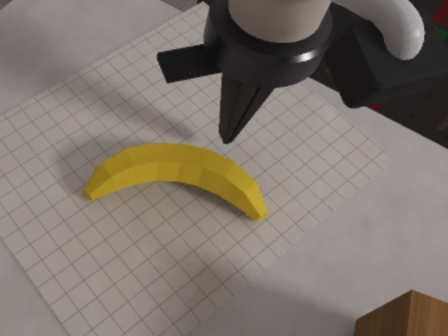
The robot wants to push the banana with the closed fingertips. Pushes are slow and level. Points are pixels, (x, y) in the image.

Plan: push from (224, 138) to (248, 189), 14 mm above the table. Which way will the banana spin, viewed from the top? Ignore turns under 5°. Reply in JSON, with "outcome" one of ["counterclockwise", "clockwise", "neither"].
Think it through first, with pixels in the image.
In the image, it goes mostly down.
The center of mass is at (177, 171).
The push's line passes right of the center of mass.
Pushing down, right of the center of mass, turns it clockwise.
Answer: {"outcome": "clockwise"}
